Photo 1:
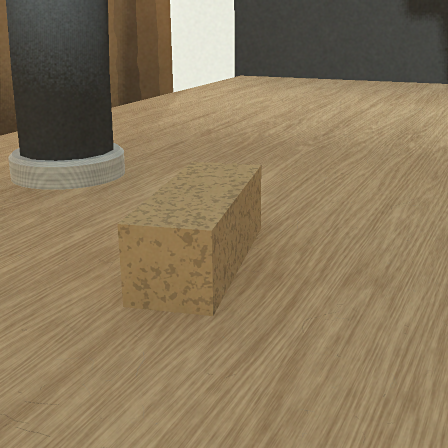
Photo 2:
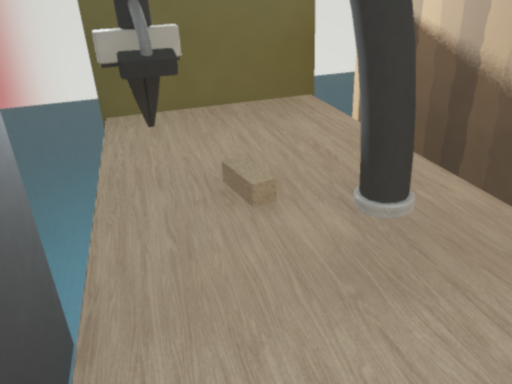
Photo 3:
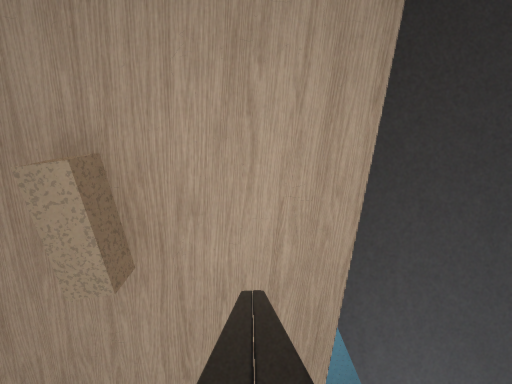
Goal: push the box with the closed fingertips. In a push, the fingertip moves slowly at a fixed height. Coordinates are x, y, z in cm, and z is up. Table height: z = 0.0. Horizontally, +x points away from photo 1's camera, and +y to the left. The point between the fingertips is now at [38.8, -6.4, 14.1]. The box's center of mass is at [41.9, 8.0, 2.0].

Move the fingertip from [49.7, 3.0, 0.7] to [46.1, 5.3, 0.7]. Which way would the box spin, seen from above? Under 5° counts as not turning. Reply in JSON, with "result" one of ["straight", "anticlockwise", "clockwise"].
{"result": "straight"}
